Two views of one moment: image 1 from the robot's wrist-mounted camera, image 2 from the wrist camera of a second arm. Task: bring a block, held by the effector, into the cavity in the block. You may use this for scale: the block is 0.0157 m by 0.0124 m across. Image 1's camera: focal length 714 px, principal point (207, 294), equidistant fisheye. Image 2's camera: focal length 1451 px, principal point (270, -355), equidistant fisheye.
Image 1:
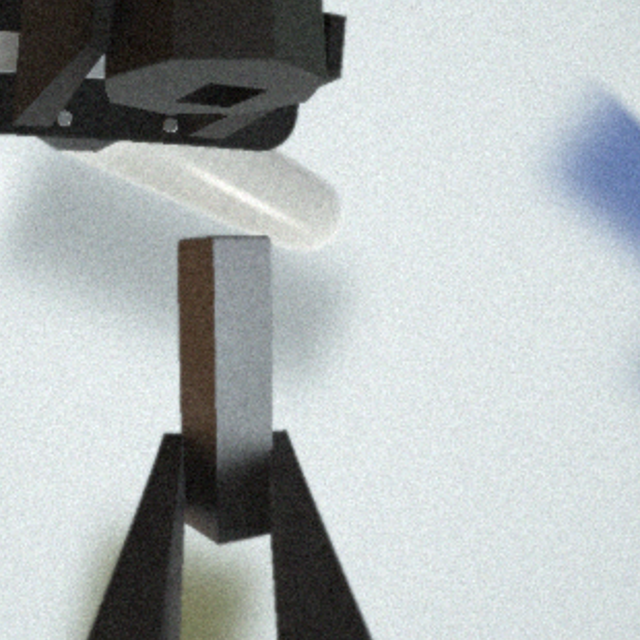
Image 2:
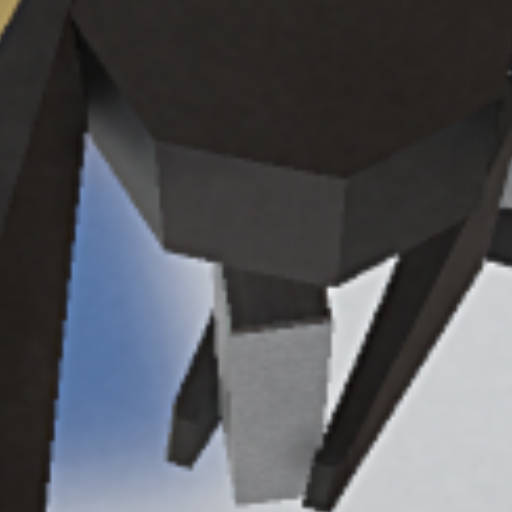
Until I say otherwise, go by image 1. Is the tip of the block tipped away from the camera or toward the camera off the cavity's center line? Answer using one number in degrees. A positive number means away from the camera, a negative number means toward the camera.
-0.1

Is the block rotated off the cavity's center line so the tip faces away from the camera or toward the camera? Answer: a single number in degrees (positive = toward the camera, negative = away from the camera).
0.1

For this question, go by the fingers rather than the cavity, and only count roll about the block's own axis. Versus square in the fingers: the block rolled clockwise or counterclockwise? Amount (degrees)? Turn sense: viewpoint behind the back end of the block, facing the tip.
28.8° clockwise

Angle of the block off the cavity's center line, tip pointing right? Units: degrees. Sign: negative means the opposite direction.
0.2

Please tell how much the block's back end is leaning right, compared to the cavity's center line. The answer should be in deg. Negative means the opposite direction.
-0.2

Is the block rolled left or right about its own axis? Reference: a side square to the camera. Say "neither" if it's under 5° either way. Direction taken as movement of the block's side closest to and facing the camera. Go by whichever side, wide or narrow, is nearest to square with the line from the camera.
Right
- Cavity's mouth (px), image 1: (220, 96)
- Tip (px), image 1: (222, 237)
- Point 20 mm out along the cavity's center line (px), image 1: (222, 194)
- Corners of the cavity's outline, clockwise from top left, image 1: (173, 102), (210, 82), (269, 90), (228, 107)
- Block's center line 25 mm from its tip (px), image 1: (224, 364)
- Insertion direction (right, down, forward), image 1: [-0.02, -1.00, -0.03]
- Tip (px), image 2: (270, 271)
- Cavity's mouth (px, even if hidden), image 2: (271, 138)
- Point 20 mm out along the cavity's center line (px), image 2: (269, 236)
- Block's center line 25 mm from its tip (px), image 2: (269, 361)
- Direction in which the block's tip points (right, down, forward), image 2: [0.00, -0.82, -0.58]
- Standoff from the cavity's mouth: 28.5 mm
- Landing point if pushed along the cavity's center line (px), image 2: (272, 138)
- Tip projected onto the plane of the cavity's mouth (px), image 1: (219, 96)

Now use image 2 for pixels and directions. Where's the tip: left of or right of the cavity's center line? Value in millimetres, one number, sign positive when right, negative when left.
0.1
